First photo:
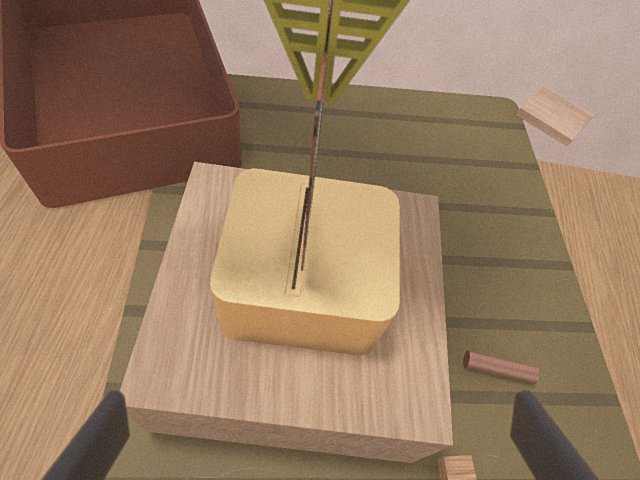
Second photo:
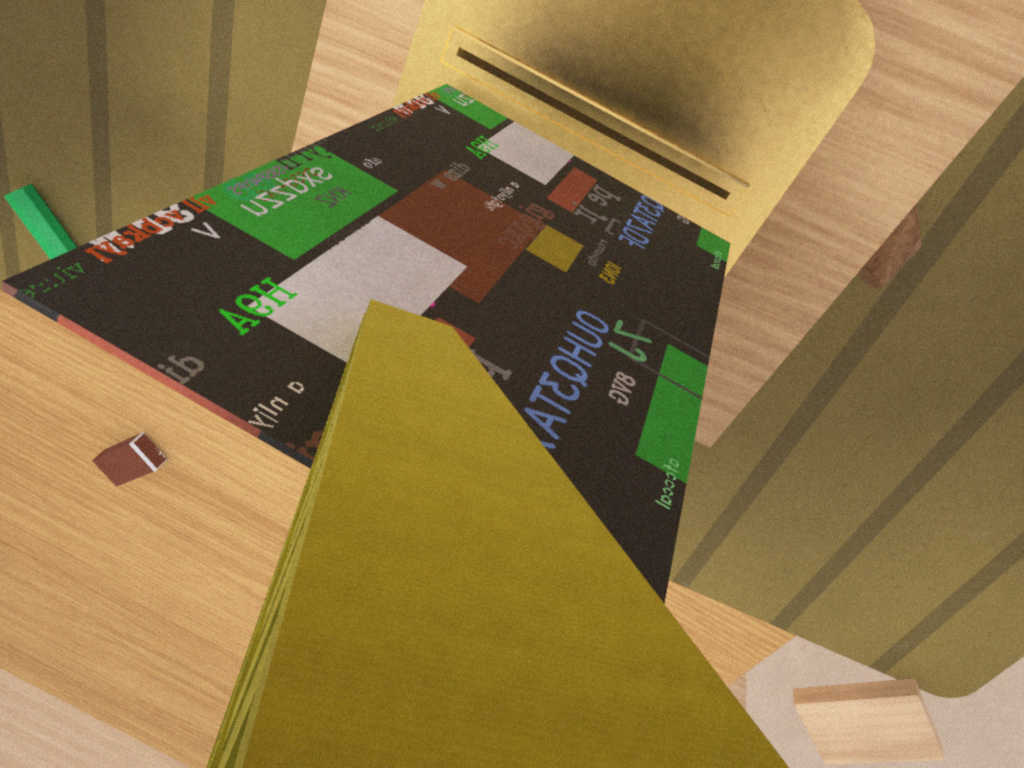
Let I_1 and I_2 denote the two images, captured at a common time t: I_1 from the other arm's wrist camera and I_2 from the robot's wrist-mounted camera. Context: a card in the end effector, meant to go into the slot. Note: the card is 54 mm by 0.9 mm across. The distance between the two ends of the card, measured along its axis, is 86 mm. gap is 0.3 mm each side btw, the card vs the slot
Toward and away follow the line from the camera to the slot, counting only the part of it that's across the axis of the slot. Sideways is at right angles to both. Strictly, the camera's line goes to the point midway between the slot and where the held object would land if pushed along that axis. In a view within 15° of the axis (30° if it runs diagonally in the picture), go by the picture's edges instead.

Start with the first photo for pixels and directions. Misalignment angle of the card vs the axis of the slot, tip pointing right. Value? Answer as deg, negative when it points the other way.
1

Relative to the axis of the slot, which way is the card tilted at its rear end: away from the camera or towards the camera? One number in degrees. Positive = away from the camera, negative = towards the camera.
-3

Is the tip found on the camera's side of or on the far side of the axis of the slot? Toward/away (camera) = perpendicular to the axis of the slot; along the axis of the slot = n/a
Far side

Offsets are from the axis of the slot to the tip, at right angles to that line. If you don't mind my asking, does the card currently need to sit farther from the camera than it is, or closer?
closer

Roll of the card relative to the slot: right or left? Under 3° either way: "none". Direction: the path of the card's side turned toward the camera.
none

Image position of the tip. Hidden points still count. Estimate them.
(309,214)

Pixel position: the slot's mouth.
(300,234)

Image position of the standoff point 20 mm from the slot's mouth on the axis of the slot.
(304,208)

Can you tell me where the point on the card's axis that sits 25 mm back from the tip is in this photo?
(312,179)

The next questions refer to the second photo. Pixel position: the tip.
(587,165)

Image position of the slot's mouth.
(593,124)

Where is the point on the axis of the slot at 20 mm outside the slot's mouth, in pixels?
(571,157)

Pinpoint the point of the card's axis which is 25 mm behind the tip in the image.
(547,211)

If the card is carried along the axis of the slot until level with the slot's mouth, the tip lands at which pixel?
(599,143)

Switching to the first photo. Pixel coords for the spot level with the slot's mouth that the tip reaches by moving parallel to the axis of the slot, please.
(306,230)

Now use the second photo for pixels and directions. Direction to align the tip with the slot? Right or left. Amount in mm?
2.7 mm left

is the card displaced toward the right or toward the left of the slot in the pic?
toward the right
